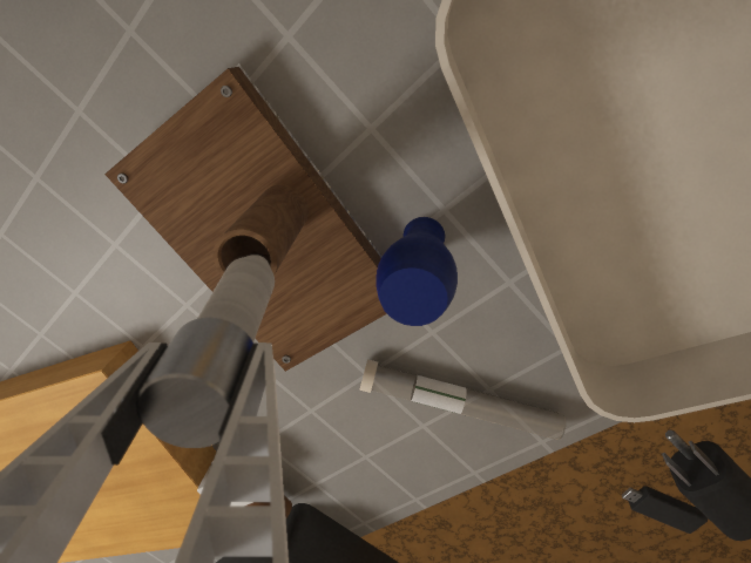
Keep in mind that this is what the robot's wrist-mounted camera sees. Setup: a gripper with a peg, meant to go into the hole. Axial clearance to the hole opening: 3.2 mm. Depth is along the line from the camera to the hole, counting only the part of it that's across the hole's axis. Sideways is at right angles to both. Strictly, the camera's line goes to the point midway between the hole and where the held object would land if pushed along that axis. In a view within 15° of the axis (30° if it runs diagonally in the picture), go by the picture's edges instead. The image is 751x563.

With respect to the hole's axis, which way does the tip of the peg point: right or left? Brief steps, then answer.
Tip at (256, 266)
50 mm back along its center line: (206, 370)
If it were straight, that would be at (187, 365)
The difference has a component of 17.9 px right
At about 4.84 px/mm, that's 17.9 / 4.84 = 3.7 mm
Its tail end leans asin(3.7 / 50) = 4° that way, so its tip points left
Final answer: Left

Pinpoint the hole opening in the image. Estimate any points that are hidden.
(245, 259)

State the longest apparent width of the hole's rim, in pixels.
52

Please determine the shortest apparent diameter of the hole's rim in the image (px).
44

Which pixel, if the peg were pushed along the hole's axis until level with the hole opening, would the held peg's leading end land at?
(259, 262)
